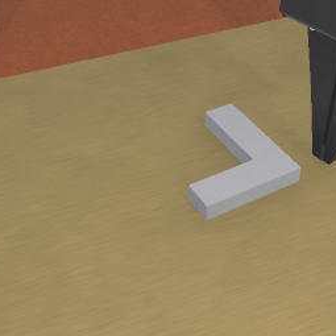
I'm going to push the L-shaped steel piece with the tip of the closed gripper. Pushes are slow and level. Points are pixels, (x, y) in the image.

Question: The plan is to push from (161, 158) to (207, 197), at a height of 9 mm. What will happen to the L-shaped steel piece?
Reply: It slides, and turns counterclockwise by about 20° (seen from above).
